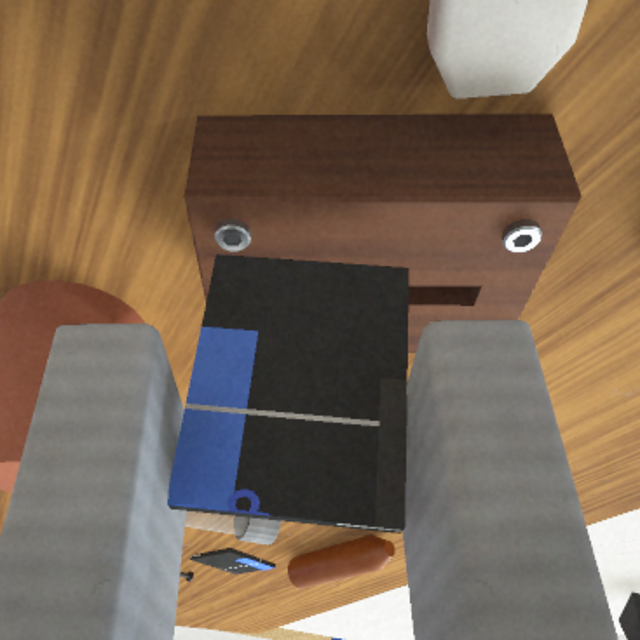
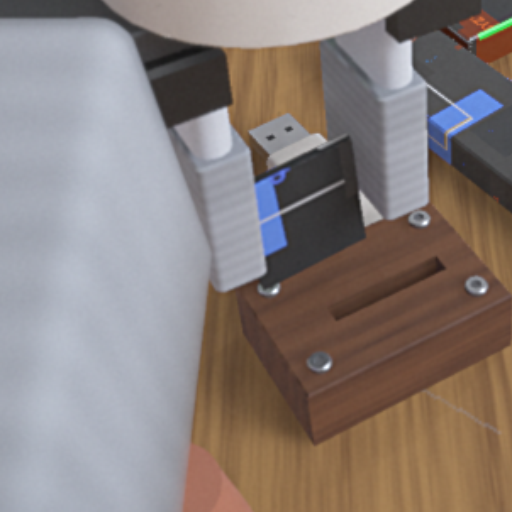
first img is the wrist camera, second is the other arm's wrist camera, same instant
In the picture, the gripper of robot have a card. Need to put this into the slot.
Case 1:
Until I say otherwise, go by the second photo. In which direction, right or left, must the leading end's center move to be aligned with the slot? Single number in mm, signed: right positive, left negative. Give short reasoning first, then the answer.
Leading end at (313, 261), slot at (387, 287)
Gap along the axis ≈ 4.2 mm
Pushed straight in, it lands at (315, 274)
Its miss has a component of 70.6 px left
Scale that way ≈ 4.82 px/mm
Offset = 70.6 / 4.82 = 14.6 mm
Final answer: +14.6
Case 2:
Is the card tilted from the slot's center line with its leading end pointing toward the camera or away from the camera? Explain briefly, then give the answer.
If it were straight, the card would be seen about 43° from end-on
It's seen about 36° from end-on
Its tail end leans 43 - 36 = 7° toward the camera, so its leading end points away from the camera
Final answer: Away
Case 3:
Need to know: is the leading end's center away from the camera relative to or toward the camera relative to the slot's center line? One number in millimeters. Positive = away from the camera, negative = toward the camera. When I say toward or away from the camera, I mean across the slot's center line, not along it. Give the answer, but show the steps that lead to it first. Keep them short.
The second photo: leading end at (313, 261), slot at (387, 287)
The first photo: leading end at (311, 265), slot at (385, 295)
Let g be the gap along the axis, d the offset away from the second photo's camera, and s the offset to the right in the second photo
s ≈ -14.6 mm
In the second photo it looks 6.5 mm out along the axis: 0.66 g + 0.75 d + 0.03 s = 6.5
In the first photo it looks -4.8 mm out along the axis: 0.78 g - 0.51 d + 0.36 s = -4.8
Solving: g = 4.2 mm, d = 5.5 mm
Final answer: +5.5
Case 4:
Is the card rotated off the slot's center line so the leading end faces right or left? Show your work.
Leading end at (313, 261)
30 mm back along its center line: (294, 168)
If it were straight, that would be at (301, 155)
The difference has a component of 7.0 px left
At about 5.28 px/mm, that's 7.0 / 5.28 = 1.3 mm
Its tail end leans asin(1.3 / 30) = 2° that way, so its leading end points right
Final answer: Right
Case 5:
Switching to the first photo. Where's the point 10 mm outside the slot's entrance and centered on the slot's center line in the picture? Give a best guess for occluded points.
(390, 353)
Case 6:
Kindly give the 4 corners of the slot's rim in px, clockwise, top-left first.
(294, 285), (481, 286), (474, 305), (294, 304)
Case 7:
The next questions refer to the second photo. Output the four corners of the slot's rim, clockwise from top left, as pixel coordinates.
(326, 307), (436, 255), (447, 268), (336, 321)
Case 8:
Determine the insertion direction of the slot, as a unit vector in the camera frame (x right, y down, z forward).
[0.02, 0.76, 0.65]
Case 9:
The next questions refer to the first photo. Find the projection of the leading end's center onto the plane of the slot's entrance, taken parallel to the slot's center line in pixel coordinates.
(311, 240)
